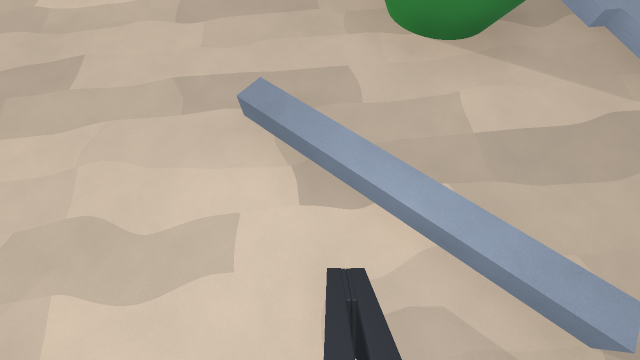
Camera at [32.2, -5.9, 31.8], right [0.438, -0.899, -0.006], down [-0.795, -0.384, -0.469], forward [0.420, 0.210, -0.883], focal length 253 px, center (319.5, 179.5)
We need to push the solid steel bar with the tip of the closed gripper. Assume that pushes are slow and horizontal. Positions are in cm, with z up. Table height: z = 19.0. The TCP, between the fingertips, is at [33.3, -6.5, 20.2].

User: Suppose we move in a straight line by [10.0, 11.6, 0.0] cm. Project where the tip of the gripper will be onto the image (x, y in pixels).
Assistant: [246, 67]

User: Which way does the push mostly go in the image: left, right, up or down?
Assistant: up

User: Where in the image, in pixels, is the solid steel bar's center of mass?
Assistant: [392, 185]

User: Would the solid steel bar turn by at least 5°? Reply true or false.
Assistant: true

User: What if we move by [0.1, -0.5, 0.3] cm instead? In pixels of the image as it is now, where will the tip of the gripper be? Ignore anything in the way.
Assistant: [357, 294]

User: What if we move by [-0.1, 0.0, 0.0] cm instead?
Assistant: [344, 296]

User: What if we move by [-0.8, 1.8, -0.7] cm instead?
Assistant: [299, 292]

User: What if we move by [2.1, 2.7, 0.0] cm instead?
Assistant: [310, 223]

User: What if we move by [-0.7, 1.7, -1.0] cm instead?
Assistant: [302, 292]
